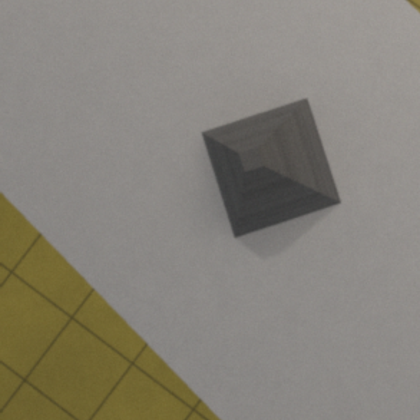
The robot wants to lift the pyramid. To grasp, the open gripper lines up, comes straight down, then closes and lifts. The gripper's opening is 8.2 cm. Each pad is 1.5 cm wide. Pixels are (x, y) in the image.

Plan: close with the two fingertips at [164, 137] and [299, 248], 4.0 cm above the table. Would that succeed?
No
